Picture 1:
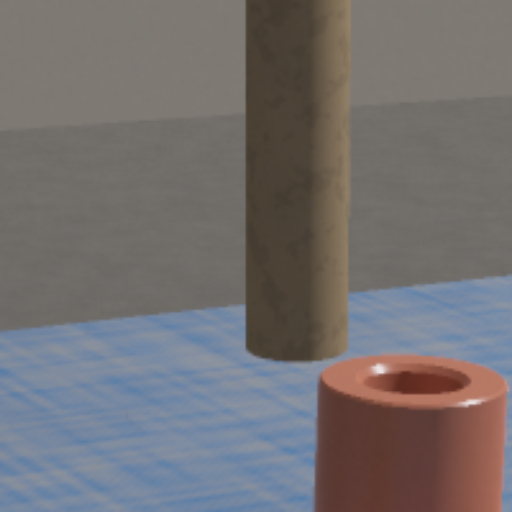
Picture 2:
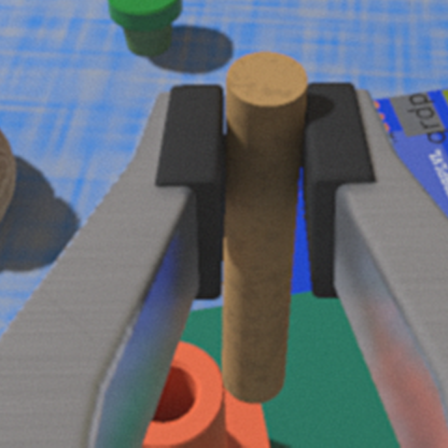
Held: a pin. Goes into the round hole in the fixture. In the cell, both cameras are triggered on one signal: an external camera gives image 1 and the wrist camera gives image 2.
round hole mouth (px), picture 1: x=413, y=378
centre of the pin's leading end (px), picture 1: x=296, y=347
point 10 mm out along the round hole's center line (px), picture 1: x=416, y=302
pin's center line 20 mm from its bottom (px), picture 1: x=297, y=190
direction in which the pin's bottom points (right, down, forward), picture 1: [-0.02, 0.97, 0.25]
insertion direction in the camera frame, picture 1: [-0.05, 0.97, 0.22]
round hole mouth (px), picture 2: x=165, y=391
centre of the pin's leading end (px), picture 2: x=253, y=375
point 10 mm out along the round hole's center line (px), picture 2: x=161, y=362
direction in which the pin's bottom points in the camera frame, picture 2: [-0.03, 0.79, 0.61]
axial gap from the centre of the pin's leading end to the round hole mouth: 6 mm
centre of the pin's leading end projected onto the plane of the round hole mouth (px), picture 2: x=254, y=393
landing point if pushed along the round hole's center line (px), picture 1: x=295, y=396
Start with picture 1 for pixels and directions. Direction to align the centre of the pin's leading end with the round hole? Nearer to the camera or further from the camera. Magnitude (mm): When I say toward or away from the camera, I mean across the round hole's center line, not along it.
11 mm further
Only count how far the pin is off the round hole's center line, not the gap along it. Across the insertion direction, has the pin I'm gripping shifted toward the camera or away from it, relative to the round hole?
It has shifted toward the camera.
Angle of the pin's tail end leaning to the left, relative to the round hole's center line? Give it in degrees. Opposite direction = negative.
1.7
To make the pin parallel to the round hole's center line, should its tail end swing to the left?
no
